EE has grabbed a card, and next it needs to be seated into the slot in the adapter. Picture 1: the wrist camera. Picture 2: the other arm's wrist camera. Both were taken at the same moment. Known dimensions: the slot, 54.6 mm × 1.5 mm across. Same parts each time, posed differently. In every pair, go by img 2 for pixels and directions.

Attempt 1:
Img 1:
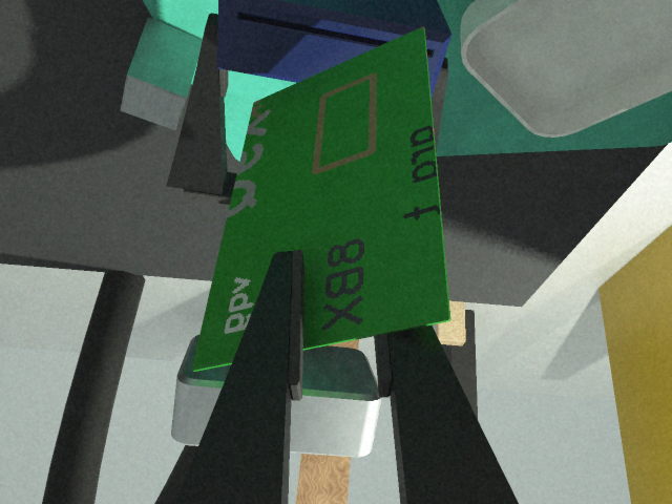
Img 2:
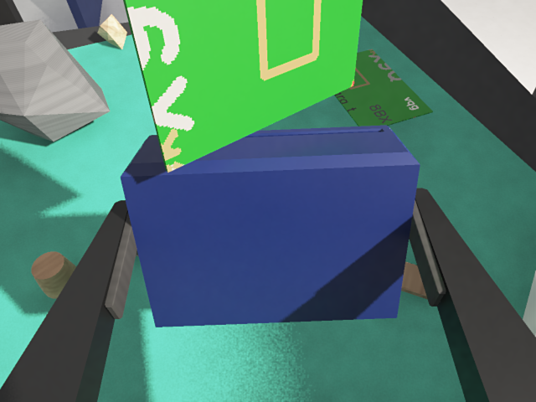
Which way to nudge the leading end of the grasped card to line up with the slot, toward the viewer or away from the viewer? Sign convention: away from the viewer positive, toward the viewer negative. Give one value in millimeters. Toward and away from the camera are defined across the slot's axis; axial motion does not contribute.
7
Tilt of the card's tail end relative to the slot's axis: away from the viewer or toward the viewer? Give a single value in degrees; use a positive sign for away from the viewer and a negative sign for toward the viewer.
-12.5
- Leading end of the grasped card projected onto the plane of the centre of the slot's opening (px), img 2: x=272, y=145

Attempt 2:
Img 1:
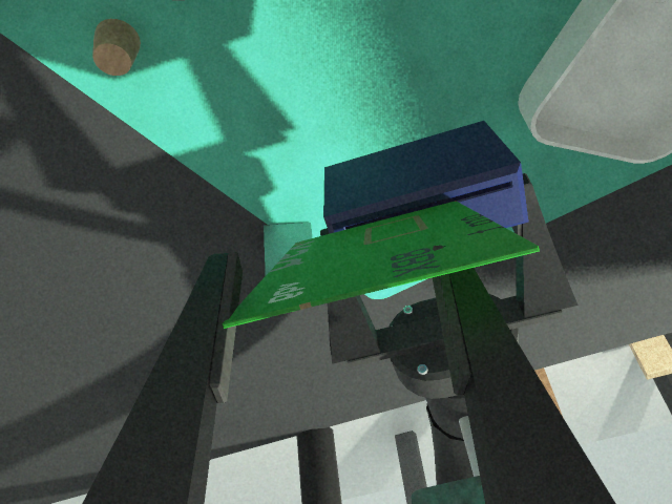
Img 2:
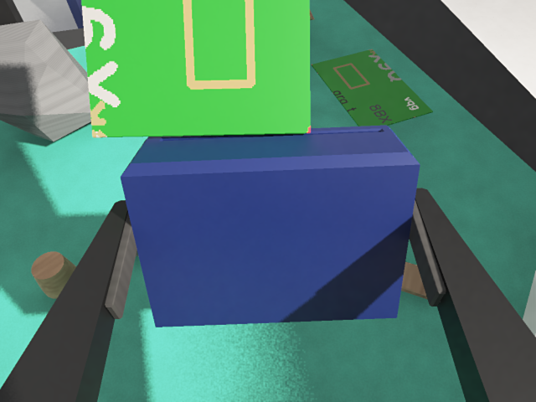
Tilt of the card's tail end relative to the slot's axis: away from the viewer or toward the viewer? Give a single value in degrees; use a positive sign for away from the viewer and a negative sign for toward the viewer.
20.6
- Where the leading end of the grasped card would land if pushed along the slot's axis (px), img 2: x=201, y=137

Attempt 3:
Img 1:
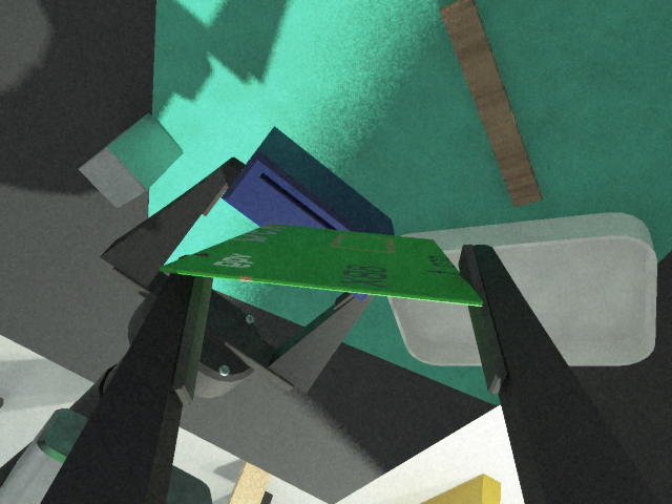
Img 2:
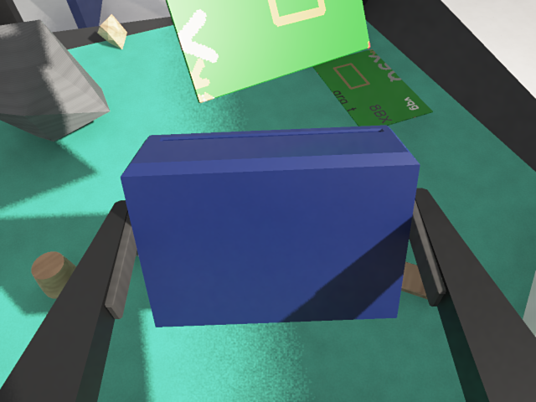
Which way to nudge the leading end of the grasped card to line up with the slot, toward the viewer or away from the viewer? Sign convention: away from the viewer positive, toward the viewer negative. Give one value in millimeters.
-7
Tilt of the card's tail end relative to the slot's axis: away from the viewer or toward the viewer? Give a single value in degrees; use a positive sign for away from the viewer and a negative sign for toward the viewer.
9.1
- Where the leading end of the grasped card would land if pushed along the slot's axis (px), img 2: x=294, y=124
